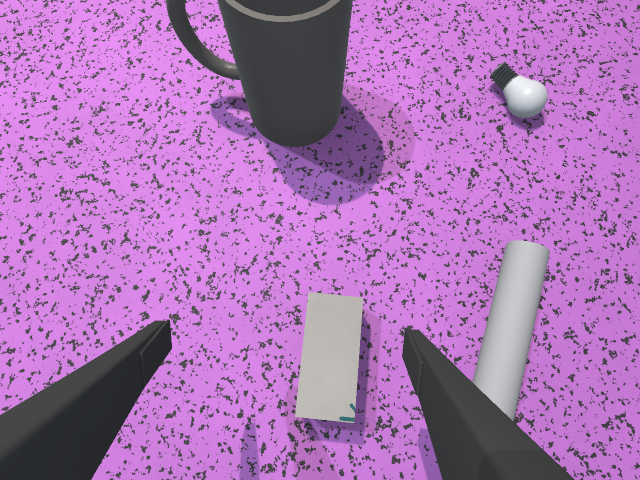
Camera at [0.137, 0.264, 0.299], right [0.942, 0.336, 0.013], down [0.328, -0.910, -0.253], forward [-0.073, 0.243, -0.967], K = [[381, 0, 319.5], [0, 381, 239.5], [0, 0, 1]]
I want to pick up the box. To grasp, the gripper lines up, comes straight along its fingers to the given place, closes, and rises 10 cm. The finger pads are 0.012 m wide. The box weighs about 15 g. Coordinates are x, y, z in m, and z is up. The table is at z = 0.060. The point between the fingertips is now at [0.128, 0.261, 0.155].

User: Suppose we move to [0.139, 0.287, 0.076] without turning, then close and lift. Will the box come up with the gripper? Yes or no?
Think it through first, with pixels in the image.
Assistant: Open fingertips: [257, 298] and [403, 303]
Their height above the table: 0.016 m
Way in: clear.
The fingers overlap it by 0.022 m from their tips.
Width at the pads: 0.029 m
Once gripped, the pads press on it head-on.
Weight: about 15 g
Center of mass: [329, 353]
The pads can hold that.
Answer: Yes

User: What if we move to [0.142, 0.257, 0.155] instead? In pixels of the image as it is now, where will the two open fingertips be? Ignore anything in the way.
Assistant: [203, 357] and [439, 365]

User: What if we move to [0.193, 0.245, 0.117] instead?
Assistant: [323, 422] and [517, 428]
